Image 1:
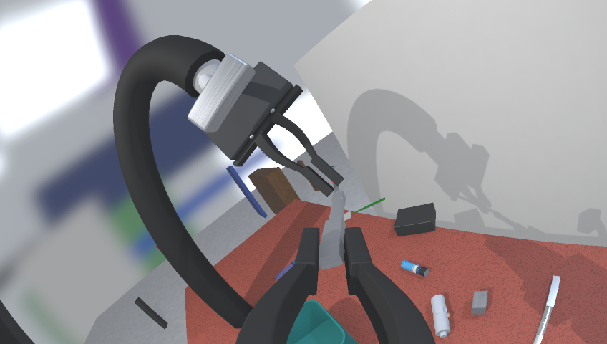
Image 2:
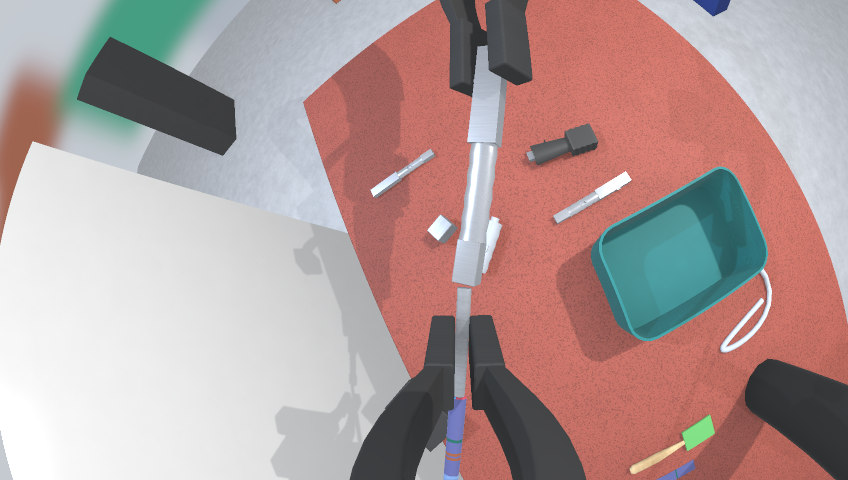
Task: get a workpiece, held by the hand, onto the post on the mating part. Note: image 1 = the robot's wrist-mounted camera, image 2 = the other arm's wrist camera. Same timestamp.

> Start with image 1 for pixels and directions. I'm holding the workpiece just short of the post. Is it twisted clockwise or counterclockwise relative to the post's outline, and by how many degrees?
Clockwise, 11 degrees.
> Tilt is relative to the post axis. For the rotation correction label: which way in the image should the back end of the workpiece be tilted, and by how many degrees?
Right, 6°
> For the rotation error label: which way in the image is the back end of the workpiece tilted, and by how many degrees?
Left, 6°
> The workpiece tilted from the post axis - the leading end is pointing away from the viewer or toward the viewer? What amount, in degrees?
Toward, 2°
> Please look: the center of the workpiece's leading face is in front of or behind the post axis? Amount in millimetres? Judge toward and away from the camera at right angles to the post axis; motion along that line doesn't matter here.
Behind, 2.8 mm
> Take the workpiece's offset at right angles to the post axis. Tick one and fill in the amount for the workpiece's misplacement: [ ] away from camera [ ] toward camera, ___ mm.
Away from camera, 2.8 mm
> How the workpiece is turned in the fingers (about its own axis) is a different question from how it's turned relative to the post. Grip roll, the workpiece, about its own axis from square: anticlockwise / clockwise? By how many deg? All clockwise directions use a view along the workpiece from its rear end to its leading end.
Anticlockwise, 22°
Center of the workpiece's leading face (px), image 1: [339, 196]
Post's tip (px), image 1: [337, 193]
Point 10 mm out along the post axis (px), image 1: [337, 196]
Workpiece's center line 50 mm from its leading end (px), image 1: [336, 219]
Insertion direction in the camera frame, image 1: [0.08, -0.17, 0.98]
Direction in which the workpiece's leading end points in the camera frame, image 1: [0.18, -0.22, 0.96]
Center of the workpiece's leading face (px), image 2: [466, 283]
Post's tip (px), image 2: [464, 287]
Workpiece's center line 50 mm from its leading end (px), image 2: [482, 157]
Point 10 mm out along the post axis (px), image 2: [465, 262]
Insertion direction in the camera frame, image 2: [-0.03, 1.00, 0.04]
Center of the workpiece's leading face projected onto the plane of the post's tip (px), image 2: [465, 286]
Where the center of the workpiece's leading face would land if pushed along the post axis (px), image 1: [339, 195]
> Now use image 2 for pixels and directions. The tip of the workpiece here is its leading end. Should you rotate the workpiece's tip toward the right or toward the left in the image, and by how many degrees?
Toward the right, 6°
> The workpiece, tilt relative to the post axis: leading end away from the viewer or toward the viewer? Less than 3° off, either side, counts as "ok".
ok
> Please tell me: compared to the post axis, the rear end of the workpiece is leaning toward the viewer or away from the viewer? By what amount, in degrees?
Toward, 2°
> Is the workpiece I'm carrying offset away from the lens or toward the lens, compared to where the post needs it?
It's offset away from the lens.
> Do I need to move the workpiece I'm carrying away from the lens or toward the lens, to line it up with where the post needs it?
I need to move it toward the lens.
